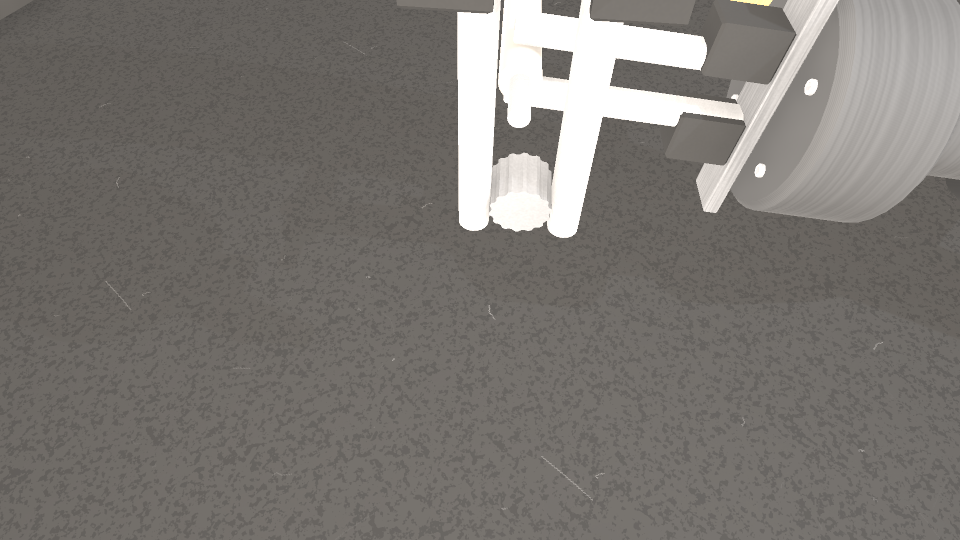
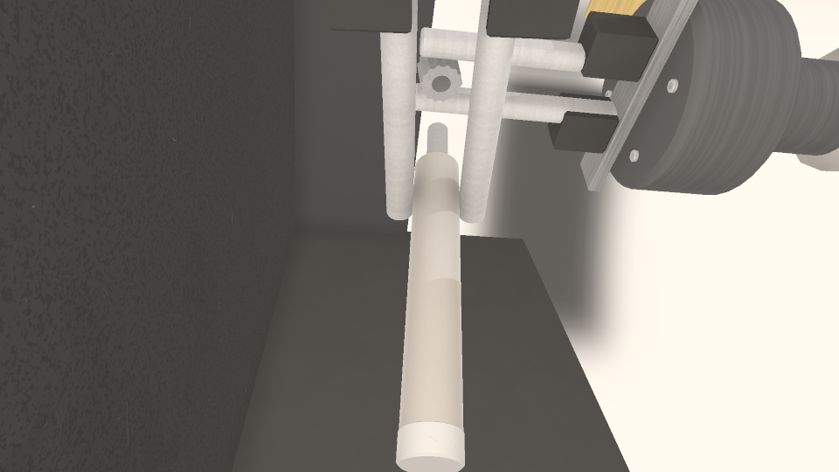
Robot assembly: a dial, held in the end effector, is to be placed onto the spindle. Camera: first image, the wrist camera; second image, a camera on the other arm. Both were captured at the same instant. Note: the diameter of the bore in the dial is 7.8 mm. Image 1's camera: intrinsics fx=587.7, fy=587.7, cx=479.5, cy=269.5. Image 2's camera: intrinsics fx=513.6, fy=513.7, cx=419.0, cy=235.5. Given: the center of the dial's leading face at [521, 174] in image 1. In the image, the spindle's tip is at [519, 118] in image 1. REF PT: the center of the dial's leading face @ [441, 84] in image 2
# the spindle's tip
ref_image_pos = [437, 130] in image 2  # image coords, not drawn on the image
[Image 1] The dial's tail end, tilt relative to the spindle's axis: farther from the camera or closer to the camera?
Farther
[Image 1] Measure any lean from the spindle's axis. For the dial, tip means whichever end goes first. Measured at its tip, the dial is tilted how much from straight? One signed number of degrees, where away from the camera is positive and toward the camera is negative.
-7°
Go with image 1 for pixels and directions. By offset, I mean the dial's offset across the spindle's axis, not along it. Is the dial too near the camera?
Yes
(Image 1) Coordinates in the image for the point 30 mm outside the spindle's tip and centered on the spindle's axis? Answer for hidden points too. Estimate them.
[517, 180]
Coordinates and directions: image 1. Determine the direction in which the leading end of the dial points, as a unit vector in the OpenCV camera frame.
[0.06, -0.83, 0.55]
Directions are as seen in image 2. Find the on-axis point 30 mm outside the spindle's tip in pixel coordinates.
[438, 83]
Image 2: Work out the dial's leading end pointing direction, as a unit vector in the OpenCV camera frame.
[0.09, 0.78, -0.62]
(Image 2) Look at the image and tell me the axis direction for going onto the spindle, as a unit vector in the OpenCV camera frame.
[-0.04, 0.77, -0.64]
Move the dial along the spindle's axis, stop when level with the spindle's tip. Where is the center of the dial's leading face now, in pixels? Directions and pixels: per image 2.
[440, 128]
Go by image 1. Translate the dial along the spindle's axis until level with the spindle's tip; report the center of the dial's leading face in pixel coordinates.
[522, 115]
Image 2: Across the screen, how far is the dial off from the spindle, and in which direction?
1 mm to the right
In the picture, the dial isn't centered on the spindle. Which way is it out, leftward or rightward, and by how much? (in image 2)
Rightward, 1 mm
